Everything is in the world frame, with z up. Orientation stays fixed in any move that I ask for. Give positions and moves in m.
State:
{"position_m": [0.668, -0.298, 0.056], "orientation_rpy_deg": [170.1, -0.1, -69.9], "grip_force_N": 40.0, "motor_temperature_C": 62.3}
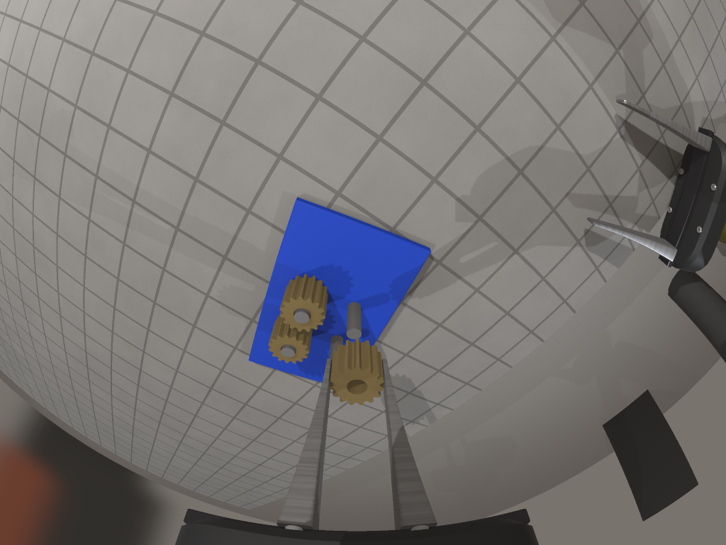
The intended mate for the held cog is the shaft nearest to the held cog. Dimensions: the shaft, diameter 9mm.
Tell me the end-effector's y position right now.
-0.298 m

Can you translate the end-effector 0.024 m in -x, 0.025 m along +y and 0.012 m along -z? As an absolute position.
[0.644, -0.273, 0.044]
